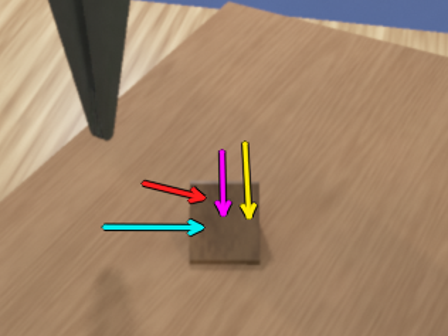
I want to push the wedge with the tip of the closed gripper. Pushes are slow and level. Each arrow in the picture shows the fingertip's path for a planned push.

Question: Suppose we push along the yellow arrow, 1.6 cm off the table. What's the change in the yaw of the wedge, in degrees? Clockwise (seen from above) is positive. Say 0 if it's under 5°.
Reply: 49
